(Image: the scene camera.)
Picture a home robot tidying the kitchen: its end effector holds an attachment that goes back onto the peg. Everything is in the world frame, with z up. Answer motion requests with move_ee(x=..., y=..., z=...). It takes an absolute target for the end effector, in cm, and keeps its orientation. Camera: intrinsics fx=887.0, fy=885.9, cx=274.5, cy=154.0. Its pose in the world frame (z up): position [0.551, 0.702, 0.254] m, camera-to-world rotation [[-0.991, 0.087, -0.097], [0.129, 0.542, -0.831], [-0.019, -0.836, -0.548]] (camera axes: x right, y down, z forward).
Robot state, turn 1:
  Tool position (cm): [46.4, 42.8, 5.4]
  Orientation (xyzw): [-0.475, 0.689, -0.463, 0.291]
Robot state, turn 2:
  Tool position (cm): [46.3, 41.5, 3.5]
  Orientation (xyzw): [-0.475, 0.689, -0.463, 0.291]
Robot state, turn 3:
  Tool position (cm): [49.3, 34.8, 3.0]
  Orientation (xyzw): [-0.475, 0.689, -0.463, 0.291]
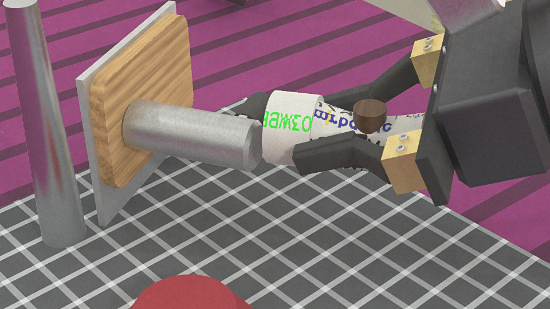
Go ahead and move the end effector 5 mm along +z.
move_ee(x=49.3, y=34.8, z=3.5)
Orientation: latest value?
[-0.475, 0.689, -0.463, 0.291]
